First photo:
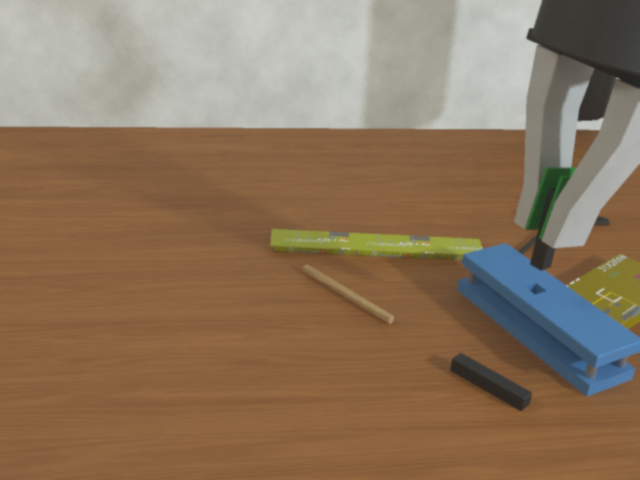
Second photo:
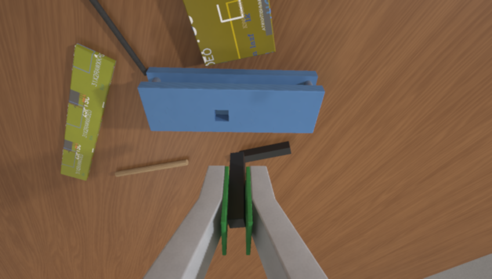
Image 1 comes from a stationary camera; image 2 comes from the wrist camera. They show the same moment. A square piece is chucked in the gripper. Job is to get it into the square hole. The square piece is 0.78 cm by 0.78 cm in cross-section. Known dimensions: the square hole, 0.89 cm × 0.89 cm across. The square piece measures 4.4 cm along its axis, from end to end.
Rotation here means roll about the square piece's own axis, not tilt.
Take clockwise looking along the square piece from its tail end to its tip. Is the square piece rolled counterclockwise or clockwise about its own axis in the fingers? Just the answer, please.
Counterclockwise
